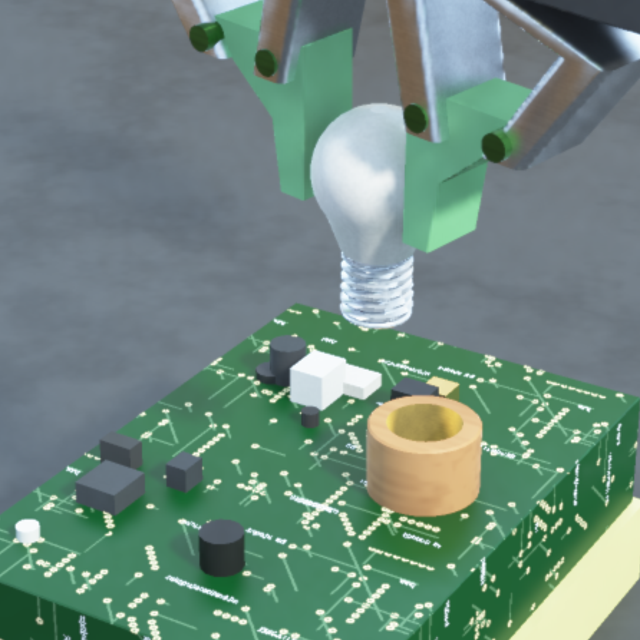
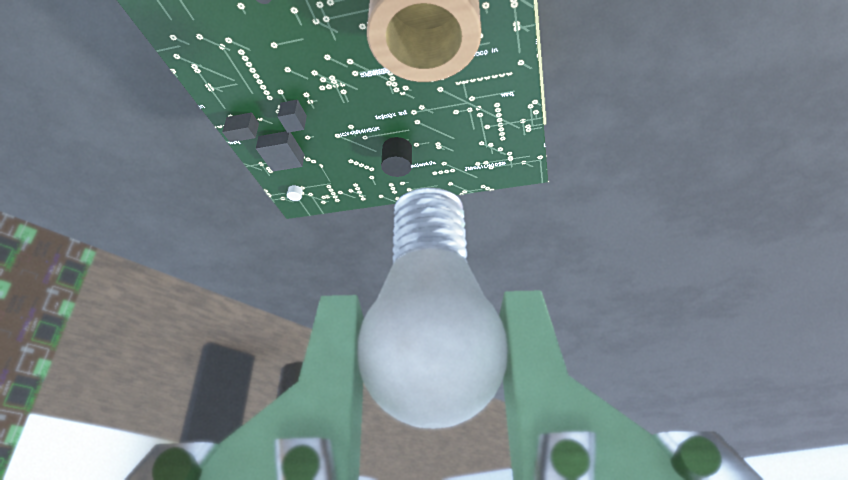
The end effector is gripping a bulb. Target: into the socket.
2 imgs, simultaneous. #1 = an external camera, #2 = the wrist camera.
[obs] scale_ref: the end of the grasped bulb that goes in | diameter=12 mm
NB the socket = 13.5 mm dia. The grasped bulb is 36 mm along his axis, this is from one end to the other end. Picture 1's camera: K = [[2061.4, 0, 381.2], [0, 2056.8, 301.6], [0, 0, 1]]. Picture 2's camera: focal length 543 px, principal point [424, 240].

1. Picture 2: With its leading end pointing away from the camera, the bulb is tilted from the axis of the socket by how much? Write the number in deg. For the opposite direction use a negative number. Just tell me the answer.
-1

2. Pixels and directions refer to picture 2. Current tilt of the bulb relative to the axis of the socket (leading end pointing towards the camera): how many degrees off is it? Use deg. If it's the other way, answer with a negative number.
1

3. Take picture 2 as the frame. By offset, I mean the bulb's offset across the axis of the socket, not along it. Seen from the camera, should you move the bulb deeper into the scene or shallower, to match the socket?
Shallower

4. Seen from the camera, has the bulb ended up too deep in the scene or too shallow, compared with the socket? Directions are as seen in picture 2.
Too deep

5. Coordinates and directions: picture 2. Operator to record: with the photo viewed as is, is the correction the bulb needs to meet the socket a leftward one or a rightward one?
Leftward

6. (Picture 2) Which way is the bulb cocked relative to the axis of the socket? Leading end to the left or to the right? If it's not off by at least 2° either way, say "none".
none

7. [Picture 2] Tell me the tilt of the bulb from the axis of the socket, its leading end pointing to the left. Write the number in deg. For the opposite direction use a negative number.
1
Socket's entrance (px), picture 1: [424, 422]
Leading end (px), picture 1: [376, 313]
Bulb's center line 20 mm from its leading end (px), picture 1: [378, 203]
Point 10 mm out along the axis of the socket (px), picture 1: [426, 372]
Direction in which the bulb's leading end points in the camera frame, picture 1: [-0.02, 0.88, 0.48]
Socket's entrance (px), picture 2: [423, 38]
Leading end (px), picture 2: [428, 207]
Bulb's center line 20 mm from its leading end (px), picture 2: [431, 314]
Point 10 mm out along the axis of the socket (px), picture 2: [423, 75]
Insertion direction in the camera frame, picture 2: [0.01, -0.84, 0.55]
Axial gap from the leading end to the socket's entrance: 27 mm
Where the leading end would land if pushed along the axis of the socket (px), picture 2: [429, 98]
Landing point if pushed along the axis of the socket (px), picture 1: [374, 453]
